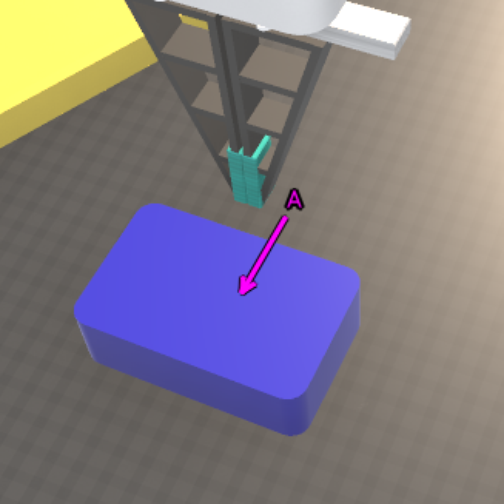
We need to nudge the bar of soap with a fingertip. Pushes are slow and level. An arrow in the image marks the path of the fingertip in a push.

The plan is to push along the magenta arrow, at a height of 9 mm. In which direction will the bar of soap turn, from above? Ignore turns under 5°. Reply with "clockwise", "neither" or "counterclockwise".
neither
